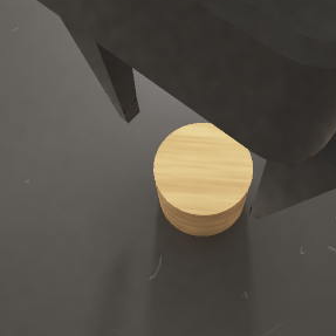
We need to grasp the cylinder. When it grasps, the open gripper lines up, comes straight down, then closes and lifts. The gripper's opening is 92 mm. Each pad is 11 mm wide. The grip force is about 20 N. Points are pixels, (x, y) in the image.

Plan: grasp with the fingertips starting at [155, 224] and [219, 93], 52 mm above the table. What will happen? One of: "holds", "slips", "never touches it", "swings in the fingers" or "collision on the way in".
never touches it
